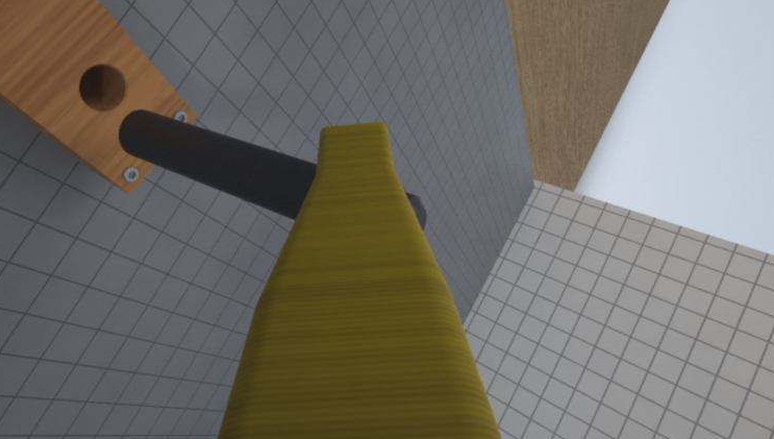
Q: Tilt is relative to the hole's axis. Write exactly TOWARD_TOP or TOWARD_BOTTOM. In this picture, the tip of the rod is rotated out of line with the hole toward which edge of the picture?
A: TOWARD_BOTTOM
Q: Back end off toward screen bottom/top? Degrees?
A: Toward screen top, 4°
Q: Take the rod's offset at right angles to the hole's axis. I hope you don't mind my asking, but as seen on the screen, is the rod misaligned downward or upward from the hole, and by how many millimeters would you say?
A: Downward, 7.7 mm
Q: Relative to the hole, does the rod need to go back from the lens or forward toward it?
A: Forward toward the lens, 3.0 mm.
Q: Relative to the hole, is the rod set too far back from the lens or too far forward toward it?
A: Too far back from the lens, 3.0 mm.
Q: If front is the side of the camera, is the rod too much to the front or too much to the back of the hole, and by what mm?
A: Too much to the back, 3.0 mm.
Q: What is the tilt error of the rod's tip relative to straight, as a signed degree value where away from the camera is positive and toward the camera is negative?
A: -5°
